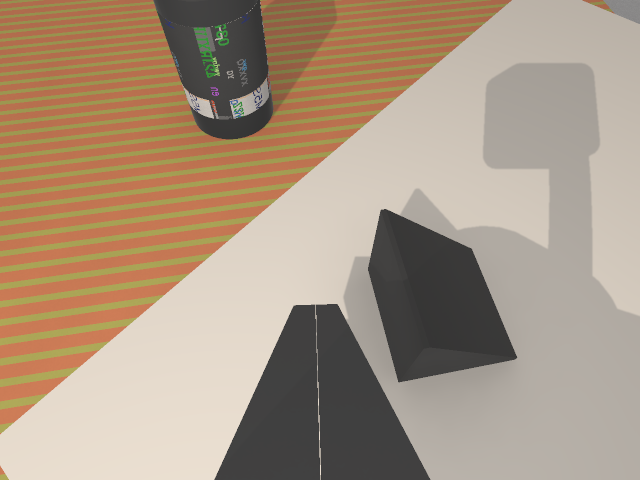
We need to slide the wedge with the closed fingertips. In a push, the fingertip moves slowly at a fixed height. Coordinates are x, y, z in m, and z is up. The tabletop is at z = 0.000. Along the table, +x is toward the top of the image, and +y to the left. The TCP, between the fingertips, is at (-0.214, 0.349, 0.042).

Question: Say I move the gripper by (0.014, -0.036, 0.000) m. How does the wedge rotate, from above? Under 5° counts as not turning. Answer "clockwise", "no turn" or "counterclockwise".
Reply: no turn
